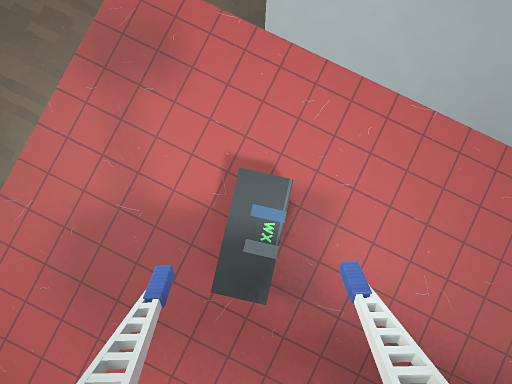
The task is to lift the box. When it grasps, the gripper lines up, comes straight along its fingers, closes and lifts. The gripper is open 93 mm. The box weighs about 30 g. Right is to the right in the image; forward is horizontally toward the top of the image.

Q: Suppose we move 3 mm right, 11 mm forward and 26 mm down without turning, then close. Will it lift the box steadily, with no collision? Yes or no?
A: No

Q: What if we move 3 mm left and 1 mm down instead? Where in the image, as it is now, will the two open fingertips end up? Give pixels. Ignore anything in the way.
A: [169, 269] and [333, 265]
